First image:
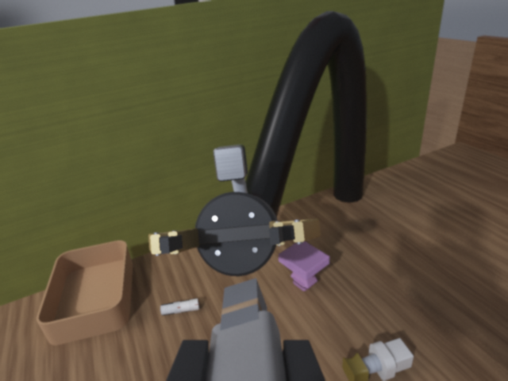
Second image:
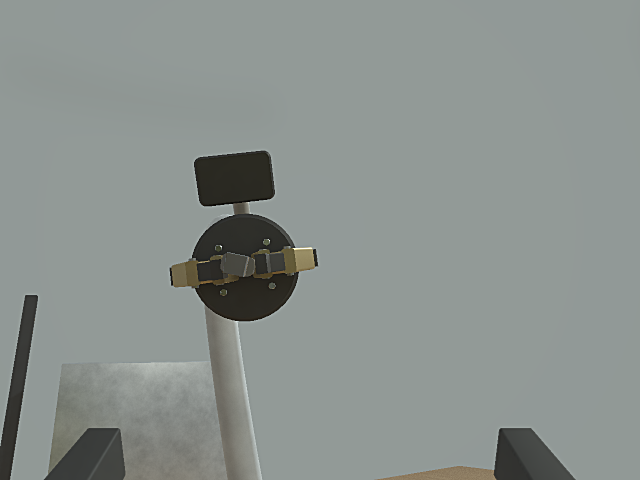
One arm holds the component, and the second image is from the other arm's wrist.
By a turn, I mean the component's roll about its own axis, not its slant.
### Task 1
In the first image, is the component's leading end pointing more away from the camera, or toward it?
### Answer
away
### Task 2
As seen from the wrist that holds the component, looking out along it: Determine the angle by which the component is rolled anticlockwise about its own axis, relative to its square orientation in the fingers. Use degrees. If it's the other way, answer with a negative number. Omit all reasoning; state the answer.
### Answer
+19
